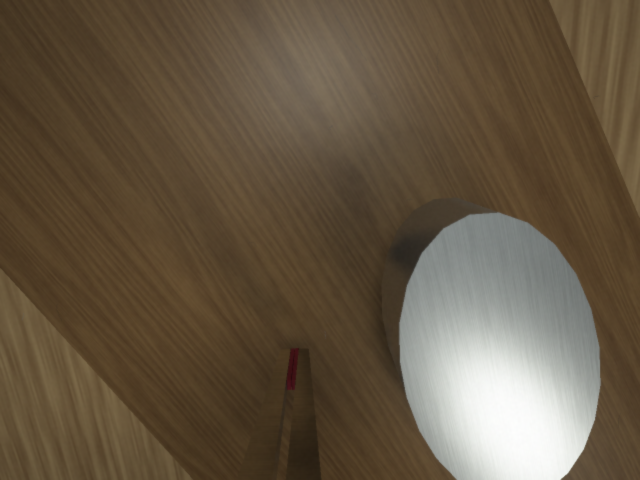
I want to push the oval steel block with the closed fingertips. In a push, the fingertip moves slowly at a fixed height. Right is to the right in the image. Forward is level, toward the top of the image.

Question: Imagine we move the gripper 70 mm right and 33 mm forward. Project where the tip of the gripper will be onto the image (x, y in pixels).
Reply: [450, 285]

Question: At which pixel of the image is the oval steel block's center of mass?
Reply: [479, 345]

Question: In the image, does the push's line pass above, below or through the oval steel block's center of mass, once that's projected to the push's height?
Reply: Above it

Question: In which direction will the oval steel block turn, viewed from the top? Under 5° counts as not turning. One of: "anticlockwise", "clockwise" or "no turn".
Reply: clockwise

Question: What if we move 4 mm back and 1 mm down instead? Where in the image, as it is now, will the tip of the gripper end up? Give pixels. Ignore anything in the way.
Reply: [295, 357]

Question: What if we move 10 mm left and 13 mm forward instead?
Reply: [272, 327]

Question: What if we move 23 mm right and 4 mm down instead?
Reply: [343, 346]

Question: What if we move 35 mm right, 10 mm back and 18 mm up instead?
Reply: [375, 396]

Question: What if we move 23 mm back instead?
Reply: [295, 393]
